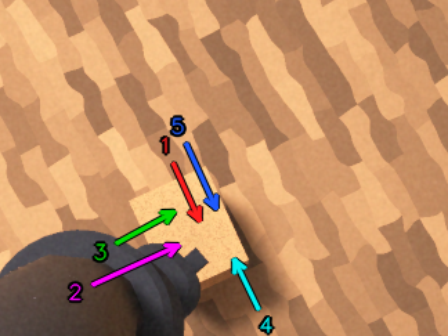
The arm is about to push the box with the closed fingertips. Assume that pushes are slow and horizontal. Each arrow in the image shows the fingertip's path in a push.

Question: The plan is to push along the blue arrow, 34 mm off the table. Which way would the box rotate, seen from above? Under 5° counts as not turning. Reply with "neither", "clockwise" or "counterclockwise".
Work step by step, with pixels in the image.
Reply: The push goes from (186, 144) to (215, 208).
In the image, it goes mostly down.
The center of mass is at (192, 237).
The push's line passes right of the center of mass.
Pushing down, right of the center of mass, turns it clockwise.
Answer: clockwise
